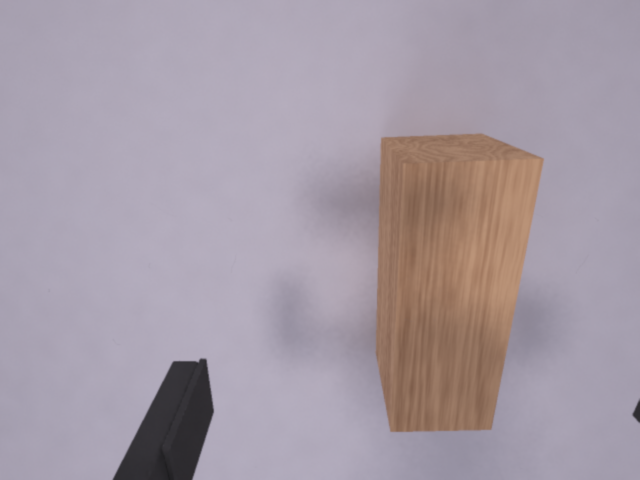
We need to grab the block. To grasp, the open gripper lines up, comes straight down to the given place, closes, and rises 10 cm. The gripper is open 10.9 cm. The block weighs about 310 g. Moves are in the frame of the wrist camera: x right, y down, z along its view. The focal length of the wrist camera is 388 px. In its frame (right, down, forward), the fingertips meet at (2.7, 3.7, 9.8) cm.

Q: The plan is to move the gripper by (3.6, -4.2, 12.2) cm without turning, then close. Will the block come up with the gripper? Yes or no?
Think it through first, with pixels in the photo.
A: Open fingertips: (335, 231) and (527, 232)
Their height above the table: 1.3 cm
Way in: clear.
The fingers overlap it by 5.1 cm from their tips.
Width at the pads: 5.5 cm
Once gripped, the pads press on it head-on.
Weight: about 310 g
Center of mass: (436, 283), 2.3 cm horizontally from the middle of where it's gripped
The pads can hold that.
Answer: Yes

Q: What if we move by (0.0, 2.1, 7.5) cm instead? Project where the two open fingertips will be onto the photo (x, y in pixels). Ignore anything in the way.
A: (258, 370) and (502, 371)

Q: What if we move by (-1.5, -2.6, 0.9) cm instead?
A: (165, 279) and (562, 282)
